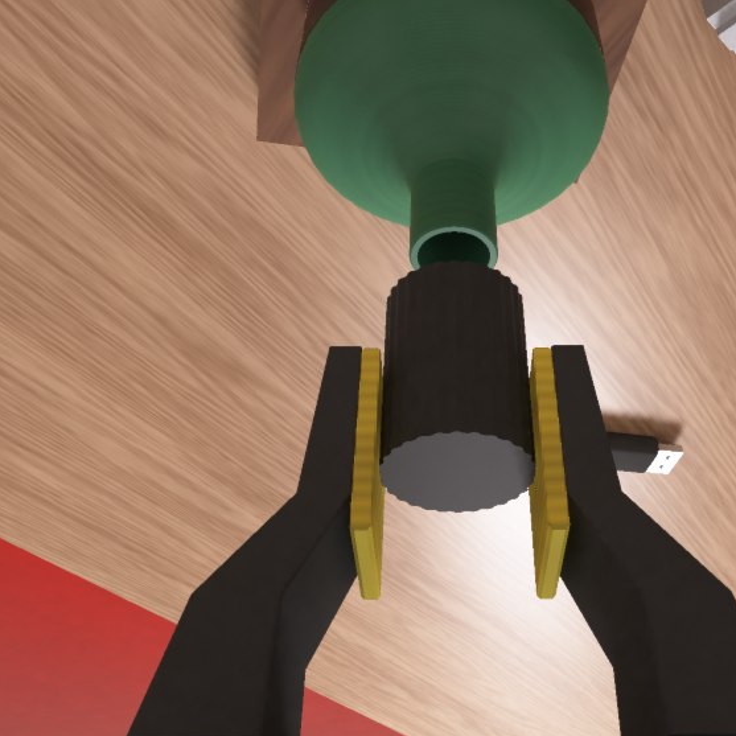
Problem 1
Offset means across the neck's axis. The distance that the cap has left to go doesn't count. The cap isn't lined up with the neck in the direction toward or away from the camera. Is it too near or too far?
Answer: Too near
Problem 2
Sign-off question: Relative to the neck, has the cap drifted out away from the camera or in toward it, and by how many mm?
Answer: In toward the camera, 3 mm
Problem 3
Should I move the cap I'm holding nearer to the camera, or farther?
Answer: I should move it farther.
